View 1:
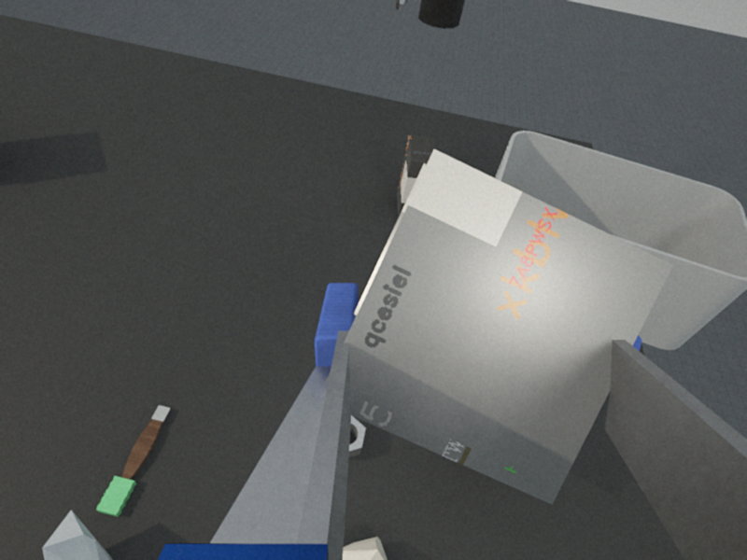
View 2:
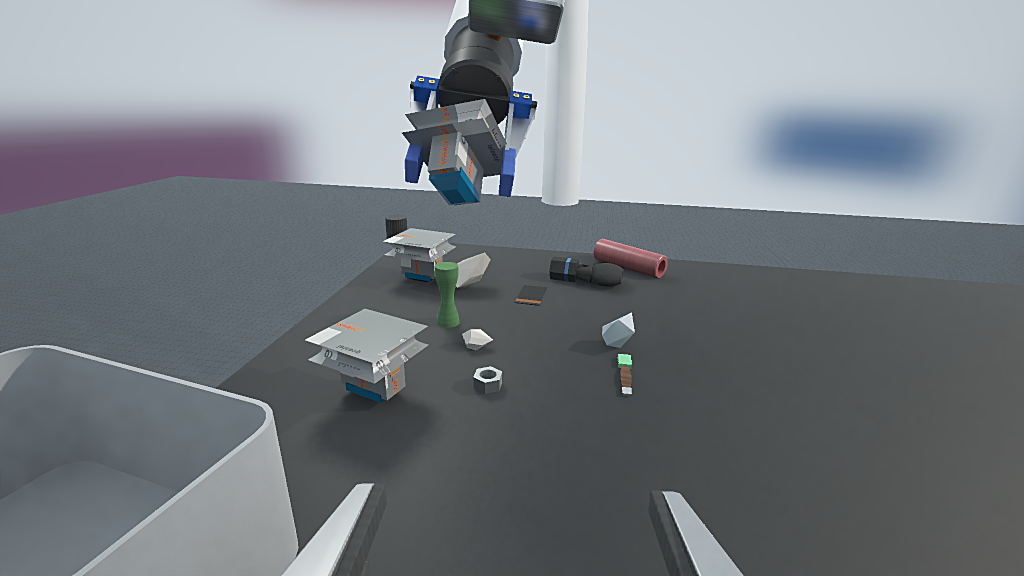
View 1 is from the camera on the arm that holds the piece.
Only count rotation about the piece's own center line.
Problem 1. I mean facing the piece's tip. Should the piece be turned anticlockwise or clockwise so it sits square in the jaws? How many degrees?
clockwise, 25°
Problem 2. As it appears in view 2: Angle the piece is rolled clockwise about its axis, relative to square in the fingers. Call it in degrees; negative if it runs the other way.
-25
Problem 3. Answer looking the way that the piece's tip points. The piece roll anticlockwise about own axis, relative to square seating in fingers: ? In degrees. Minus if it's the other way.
-25
